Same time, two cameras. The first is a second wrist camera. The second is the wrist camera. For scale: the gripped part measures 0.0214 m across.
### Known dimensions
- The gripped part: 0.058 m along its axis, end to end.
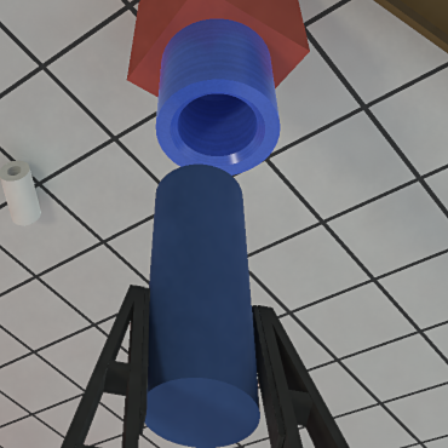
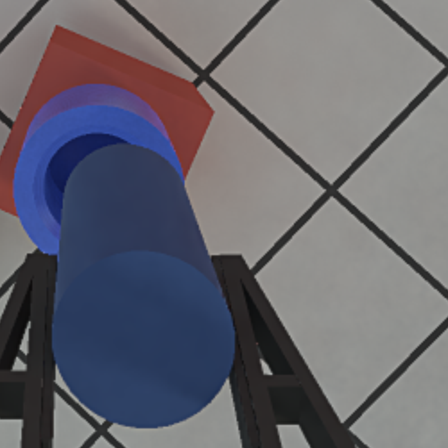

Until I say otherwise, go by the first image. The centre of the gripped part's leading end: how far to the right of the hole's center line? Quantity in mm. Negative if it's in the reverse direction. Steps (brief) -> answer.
Leading end at (198, 197), hole at (217, 130)
Gap along the axis ≈ 24.5 mm
Pushed straight in, it lands at (199, 136)
Its miss has a component of 18.0 px left
Scale that way ≈ 3.69 px/mm
Offset = 18.0 / 3.69 = 4.9 mm
So: -4.9
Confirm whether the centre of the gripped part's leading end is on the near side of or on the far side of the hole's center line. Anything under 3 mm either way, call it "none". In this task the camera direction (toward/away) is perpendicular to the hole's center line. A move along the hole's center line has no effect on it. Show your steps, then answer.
The first image: leading end at (198, 197), hole at (217, 130)
The second image: leading end at (125, 204), hole at (98, 189)
Let g be the gap along the axis, d the offset away from the first image's camera, and s the offset to the right in the first image
s ≈ -4.9 mm
In the first image it looks 16.6 mm out along the axis: 0.61 g + 0.79 d + 0.02 s = 16.6
In the second image it looks 2.7 mm out along the axis: 0.22 g - 0.96 d + 0.16 s = 2.7
Solving: g = 24.7 mm, d = 2.0 mm
So: none
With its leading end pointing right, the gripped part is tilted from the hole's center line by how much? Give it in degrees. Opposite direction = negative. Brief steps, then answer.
Leading end at (198, 197)
50 mm back along its center line: (199, 374)
If it were straight, that would be at (197, 378)
The difference has a component of 1.9 px right
At about 5.31 px/mm, that's 1.9 / 5.31 = 0.4 mm
Its rear end leans asin(0.4 / 50) = 0° that way
So: 0
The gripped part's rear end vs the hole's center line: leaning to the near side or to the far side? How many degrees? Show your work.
If it were straight, the gripped part would be seen about 43° from end-on
It's seen about 41° from end-on
Its rear end leans 43 - 41 = 2° to the near side, so its leading end points to the far side
So: 2 degrees to the near side
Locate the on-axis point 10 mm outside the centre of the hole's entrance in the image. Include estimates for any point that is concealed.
(217, 153)
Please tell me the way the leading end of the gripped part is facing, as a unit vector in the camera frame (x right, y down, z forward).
[0.11, -0.55, 0.82]
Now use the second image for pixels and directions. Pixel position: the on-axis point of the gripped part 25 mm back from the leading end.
(130, 250)
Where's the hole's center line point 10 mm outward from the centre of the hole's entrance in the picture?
(98, 201)
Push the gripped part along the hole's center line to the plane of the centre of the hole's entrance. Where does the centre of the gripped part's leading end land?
(120, 174)
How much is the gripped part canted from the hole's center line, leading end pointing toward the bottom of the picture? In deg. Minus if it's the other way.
-2
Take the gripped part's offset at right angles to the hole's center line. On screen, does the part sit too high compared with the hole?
Yes
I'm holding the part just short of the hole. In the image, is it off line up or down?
up
